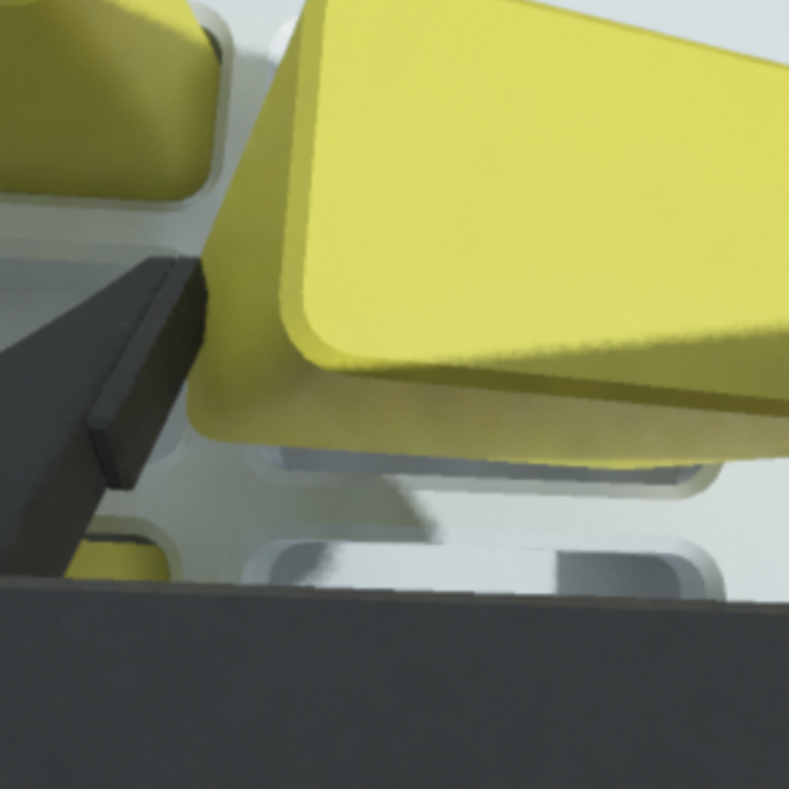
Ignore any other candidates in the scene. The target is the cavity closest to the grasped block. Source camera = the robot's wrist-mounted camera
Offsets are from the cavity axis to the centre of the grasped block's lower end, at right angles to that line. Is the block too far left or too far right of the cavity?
left
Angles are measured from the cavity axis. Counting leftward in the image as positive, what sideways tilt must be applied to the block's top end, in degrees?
19°
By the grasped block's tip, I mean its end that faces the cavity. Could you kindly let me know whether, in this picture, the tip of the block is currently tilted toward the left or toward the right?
The tip is tilted toward the left.
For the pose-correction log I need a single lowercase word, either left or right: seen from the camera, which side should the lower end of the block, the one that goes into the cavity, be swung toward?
right
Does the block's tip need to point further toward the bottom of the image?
Yes
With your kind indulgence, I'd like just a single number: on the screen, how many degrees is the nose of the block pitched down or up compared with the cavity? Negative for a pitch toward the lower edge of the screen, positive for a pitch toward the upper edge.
+3°
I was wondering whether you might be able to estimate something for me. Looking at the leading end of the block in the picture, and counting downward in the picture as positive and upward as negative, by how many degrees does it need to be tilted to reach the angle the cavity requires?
+3°
